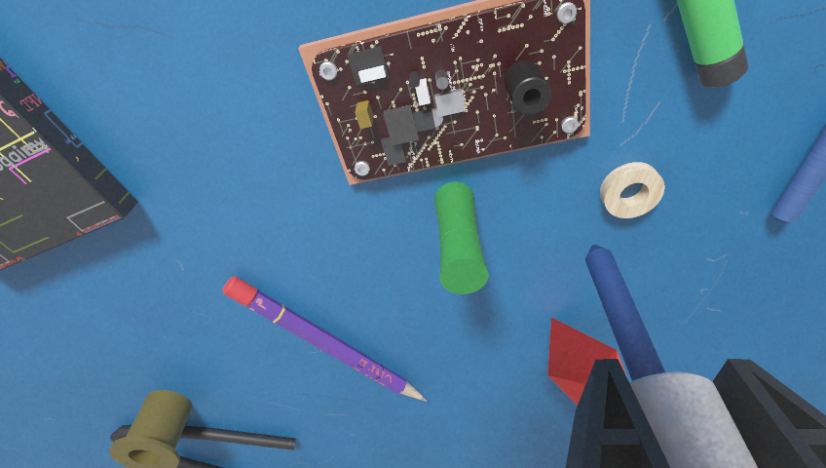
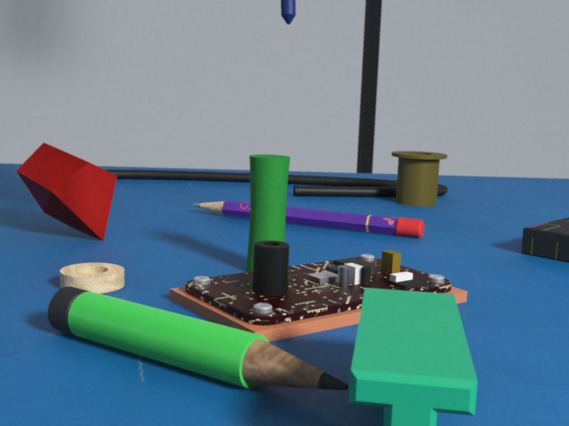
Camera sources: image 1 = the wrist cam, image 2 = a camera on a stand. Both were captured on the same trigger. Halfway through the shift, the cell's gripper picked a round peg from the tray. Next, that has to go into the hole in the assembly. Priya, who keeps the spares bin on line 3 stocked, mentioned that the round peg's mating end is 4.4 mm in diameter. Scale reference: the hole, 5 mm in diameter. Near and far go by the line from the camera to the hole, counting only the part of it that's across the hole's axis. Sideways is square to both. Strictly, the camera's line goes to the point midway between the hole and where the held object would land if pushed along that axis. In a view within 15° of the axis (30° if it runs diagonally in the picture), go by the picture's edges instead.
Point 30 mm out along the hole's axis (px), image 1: (557, 145)

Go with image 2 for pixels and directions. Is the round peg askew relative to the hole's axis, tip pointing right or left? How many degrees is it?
3° right

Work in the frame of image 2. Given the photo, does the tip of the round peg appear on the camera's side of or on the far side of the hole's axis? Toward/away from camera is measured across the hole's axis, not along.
Far side
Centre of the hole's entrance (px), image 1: (531, 97)
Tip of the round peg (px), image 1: (593, 246)
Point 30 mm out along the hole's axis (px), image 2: (275, 147)
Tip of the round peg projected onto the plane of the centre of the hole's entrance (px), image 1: (521, 97)
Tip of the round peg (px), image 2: (288, 24)
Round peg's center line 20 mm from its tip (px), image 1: (636, 348)
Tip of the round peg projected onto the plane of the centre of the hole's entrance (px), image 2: (280, 243)
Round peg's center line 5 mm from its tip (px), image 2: (288, 7)

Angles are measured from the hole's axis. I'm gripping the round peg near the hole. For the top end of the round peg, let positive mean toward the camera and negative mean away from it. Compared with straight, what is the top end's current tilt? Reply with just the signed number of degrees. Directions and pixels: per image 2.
-5

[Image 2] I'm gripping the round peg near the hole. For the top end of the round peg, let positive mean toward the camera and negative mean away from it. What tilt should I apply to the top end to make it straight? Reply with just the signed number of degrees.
5
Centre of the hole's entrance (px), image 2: (271, 243)
